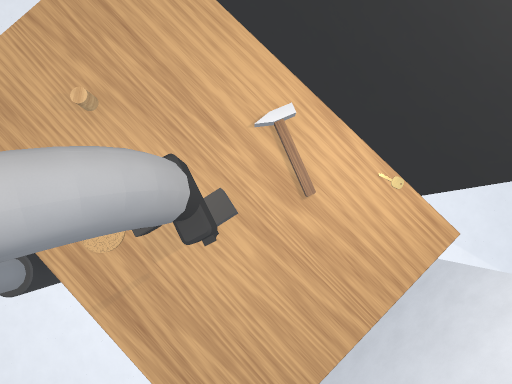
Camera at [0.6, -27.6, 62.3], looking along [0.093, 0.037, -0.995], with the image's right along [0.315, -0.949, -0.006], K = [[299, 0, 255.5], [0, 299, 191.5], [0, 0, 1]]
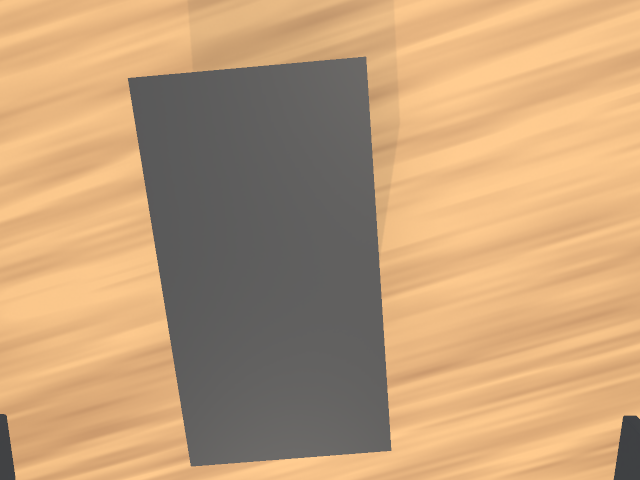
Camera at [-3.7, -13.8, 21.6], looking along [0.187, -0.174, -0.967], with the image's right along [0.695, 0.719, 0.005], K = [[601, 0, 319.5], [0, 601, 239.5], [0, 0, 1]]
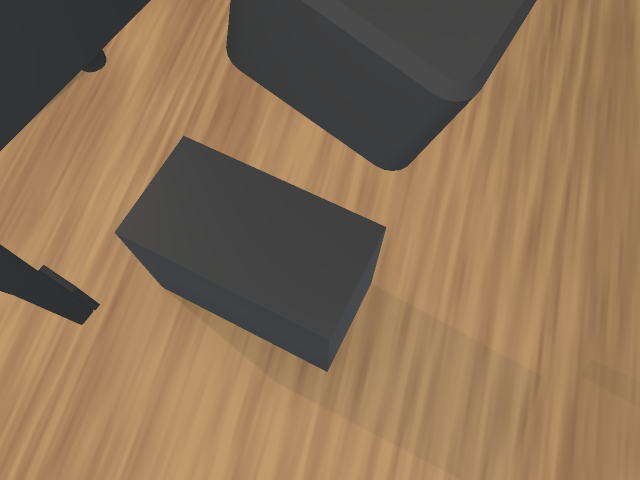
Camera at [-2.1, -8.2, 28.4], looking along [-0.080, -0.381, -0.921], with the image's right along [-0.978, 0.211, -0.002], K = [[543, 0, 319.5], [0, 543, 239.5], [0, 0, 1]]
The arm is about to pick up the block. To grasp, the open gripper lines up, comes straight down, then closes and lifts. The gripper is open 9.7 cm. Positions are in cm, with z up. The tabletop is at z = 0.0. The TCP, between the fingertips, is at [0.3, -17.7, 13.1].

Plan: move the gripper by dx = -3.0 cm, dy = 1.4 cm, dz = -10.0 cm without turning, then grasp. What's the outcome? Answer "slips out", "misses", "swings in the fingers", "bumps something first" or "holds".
holds
